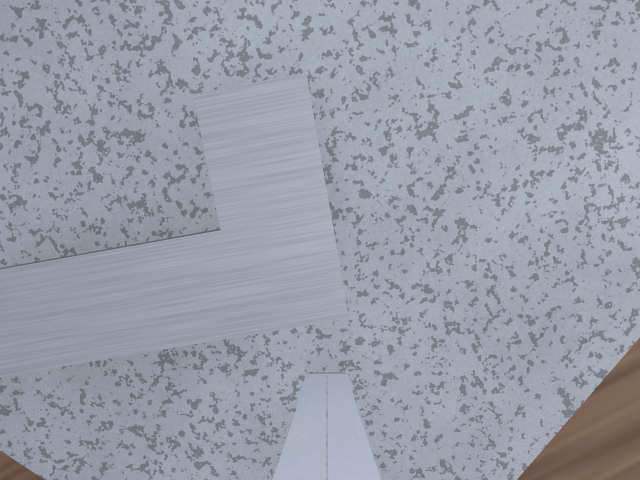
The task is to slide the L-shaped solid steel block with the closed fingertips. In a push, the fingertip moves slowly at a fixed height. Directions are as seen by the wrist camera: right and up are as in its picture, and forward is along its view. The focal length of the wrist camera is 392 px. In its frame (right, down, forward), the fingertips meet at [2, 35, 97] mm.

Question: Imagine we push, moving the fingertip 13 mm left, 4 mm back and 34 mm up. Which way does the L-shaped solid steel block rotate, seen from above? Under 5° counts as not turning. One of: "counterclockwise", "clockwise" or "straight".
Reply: counterclockwise
